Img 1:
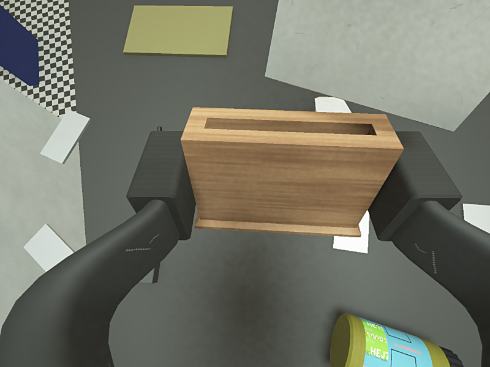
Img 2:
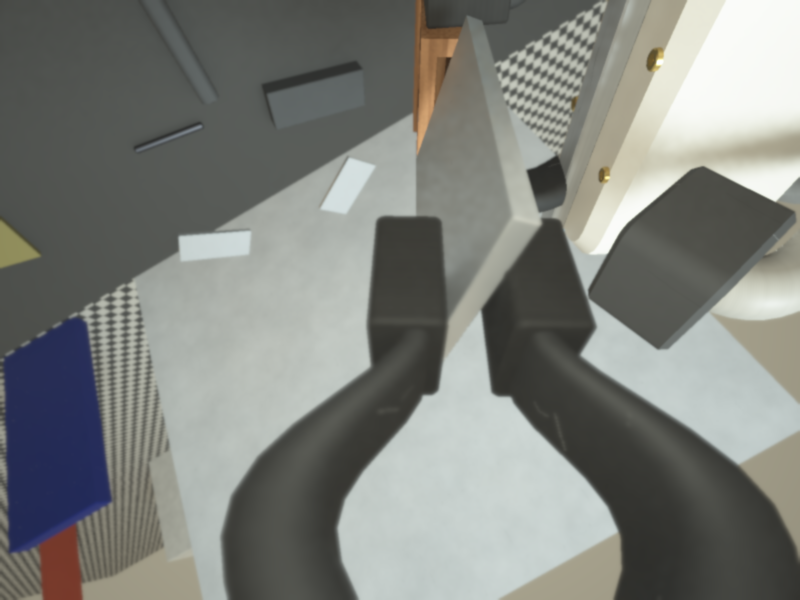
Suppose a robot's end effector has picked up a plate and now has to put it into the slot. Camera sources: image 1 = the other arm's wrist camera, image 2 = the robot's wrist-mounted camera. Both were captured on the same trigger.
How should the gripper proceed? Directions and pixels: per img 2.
Tilt the plate's rear end 7° away from the camera, pivoting on its tip. Twist it 16° counterclockwise, as seen from its rear end. Shift the plate 1.6 mm left and 11.6 mm away from the camera. Then guide it straight in.
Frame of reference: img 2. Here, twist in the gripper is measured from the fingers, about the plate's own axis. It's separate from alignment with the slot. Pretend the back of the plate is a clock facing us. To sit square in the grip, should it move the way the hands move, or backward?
It should move backward, 16°.
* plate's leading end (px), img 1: (354, 99)
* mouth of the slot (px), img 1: (288, 126)
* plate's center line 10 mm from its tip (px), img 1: (381, 43)
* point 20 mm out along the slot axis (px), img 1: (305, 18)
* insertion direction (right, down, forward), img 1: [0.00, 0.66, 0.75]
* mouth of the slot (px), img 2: (439, 123)
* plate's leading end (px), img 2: (444, 98)
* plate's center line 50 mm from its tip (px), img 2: (457, 229)
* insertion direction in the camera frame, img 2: [0.03, -0.85, 0.53]
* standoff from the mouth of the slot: 6.9 mm
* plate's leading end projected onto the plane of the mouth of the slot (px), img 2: (444, 82)
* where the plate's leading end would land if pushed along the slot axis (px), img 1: (344, 128)
